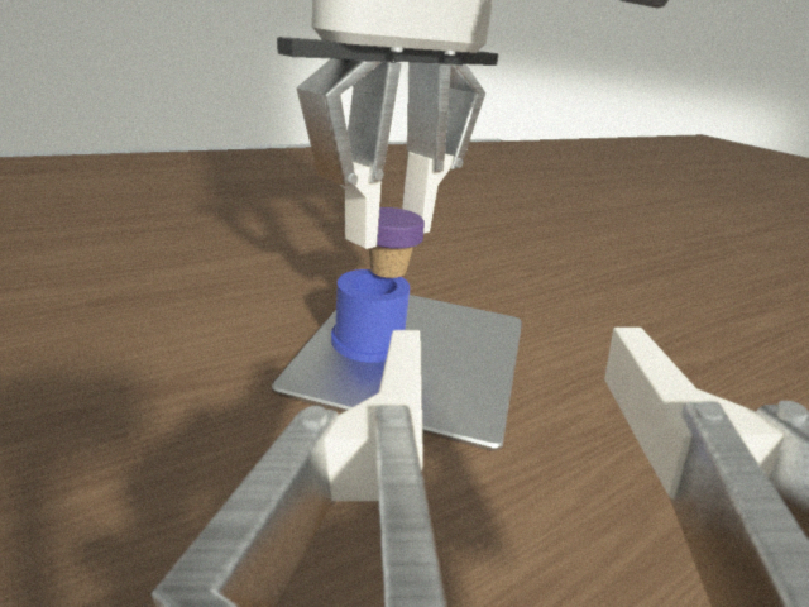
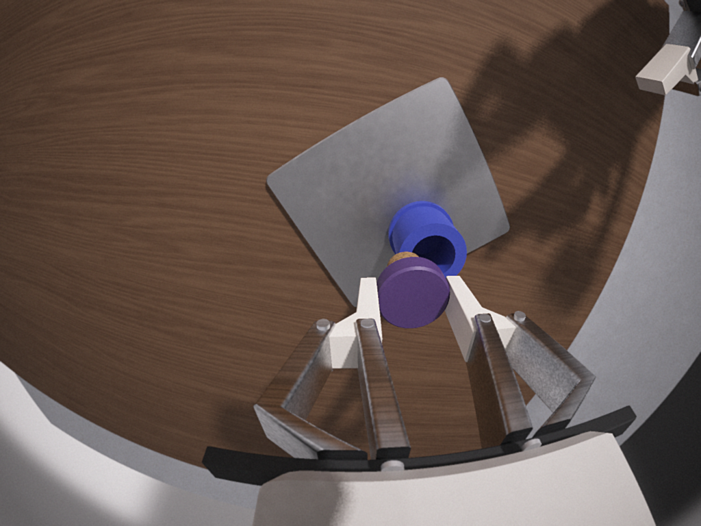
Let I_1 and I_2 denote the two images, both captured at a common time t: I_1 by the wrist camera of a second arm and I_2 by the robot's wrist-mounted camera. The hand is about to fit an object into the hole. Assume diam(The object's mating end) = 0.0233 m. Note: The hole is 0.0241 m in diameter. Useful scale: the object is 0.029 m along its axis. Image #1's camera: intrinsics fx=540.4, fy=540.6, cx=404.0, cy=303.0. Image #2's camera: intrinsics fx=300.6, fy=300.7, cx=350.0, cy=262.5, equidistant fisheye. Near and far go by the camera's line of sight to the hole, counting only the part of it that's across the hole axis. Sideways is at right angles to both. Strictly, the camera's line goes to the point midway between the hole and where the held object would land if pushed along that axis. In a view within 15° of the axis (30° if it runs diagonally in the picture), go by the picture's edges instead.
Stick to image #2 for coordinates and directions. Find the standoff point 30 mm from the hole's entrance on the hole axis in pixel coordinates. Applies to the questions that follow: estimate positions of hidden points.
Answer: (448, 287)
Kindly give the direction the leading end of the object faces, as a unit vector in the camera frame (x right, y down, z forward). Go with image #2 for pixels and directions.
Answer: [0.02, -0.46, 0.89]
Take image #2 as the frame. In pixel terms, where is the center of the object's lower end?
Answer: (404, 268)
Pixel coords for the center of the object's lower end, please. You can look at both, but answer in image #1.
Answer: (388, 269)
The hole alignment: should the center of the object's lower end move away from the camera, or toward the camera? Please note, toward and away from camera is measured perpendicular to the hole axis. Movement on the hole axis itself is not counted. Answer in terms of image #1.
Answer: toward
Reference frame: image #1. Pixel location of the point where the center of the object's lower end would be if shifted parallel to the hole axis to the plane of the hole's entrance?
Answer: (388, 273)
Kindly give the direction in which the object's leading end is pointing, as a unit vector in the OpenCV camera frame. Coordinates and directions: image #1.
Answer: [-0.10, 0.88, 0.46]
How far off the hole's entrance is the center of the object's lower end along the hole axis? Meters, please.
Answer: 0.002 m
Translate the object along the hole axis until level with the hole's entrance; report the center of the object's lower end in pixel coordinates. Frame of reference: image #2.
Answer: (404, 266)
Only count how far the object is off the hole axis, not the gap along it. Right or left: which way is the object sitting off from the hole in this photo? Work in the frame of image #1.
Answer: right
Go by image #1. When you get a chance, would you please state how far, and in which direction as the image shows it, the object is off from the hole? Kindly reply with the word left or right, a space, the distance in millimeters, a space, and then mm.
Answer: right 7 mm
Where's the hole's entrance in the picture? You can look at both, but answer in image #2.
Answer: (433, 256)
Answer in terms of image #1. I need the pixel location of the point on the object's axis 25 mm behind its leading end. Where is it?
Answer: (392, 225)
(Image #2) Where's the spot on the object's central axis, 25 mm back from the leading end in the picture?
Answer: (412, 295)
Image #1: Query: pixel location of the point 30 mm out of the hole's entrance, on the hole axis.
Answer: (378, 228)
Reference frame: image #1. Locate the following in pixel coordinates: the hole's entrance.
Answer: (373, 284)
